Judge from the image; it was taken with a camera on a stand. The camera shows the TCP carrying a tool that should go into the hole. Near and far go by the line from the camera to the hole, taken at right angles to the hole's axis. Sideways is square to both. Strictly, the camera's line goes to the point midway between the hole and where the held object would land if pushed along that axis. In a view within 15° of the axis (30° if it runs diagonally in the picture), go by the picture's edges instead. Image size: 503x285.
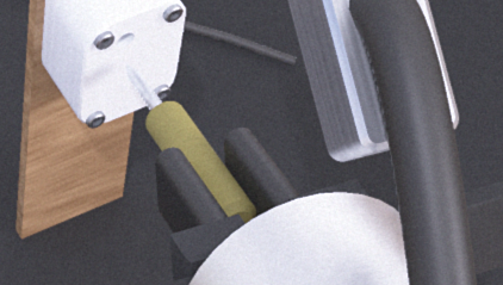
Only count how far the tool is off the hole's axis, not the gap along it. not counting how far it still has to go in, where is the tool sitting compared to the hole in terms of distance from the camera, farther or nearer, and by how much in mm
farther, 7.4 mm
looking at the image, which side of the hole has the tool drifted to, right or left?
left
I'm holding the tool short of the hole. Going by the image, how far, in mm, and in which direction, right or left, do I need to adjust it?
3.6 mm, right
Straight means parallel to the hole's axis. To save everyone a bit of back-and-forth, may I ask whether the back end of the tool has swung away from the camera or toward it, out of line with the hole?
Toward
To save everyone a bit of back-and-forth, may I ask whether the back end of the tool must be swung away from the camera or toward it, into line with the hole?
Away
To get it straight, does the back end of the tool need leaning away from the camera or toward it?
Away from the camera
